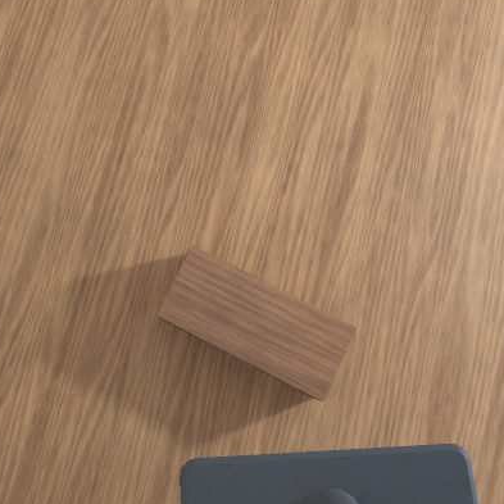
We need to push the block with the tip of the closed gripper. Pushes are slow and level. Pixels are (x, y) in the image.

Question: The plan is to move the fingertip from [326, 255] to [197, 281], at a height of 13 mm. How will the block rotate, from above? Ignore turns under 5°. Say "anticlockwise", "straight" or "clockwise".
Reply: anticlockwise
